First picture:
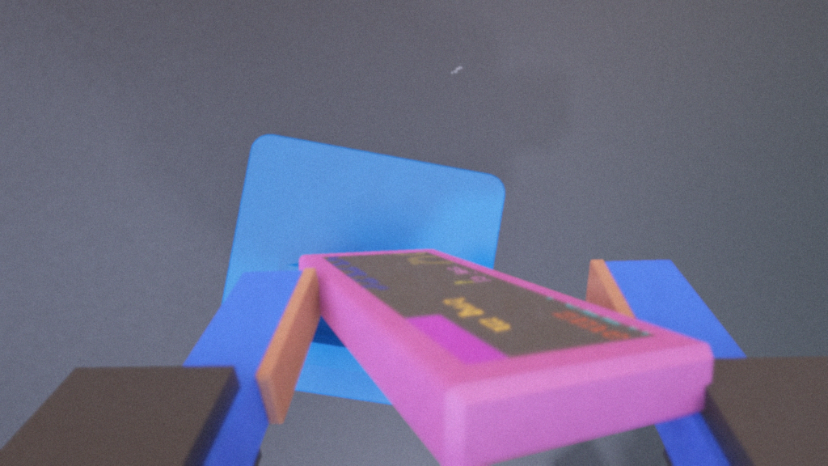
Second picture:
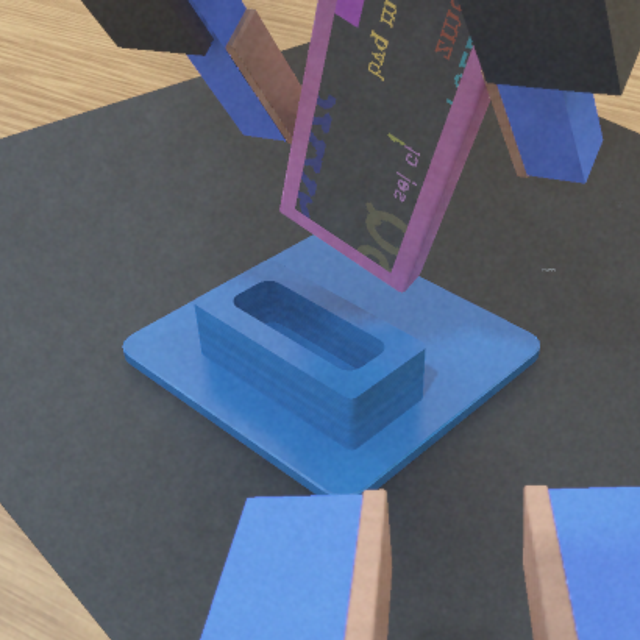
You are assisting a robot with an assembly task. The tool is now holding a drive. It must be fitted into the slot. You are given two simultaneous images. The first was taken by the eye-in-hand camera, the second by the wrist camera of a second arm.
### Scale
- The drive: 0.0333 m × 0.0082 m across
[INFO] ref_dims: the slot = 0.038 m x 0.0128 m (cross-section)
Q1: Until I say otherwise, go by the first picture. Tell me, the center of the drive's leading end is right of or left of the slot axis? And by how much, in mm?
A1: right, 1 mm
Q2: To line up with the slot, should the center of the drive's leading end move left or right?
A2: left
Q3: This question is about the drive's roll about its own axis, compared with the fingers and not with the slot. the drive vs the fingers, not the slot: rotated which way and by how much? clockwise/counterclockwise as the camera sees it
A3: clockwise, 4°
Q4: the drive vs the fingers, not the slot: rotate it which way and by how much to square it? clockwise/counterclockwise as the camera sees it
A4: counterclockwise, 4°
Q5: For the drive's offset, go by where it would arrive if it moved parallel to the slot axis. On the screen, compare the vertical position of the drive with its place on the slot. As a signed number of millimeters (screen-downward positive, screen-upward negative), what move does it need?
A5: +16 mm
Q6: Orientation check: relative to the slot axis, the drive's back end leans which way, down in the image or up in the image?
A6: down
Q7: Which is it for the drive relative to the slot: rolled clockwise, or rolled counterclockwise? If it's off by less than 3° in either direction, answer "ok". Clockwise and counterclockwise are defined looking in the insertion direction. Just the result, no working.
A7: counterclockwise
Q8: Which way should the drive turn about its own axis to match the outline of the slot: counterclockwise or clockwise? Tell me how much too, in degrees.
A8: clockwise, 11°
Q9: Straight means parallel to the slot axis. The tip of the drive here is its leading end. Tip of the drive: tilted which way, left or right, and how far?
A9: 19° to the left
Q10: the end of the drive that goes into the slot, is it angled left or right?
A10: left
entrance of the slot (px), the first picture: (367, 325)
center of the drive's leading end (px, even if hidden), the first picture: (369, 268)
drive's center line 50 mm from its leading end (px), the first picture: (474, 330)
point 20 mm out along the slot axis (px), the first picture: (364, 340)
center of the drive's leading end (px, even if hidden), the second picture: (348, 245)
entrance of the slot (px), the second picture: (306, 323)
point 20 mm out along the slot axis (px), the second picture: (302, 244)
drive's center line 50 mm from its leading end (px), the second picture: (402, 59)
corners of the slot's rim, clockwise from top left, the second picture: (226, 300), (268, 277), (391, 346), (350, 375)
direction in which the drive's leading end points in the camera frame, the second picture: [-0.22, 0.49, 0.85]
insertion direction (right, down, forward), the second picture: [-0.02, 0.73, 0.68]
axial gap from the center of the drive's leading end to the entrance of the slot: 12 mm
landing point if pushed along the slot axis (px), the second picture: (349, 289)
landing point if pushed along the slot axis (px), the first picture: (370, 266)
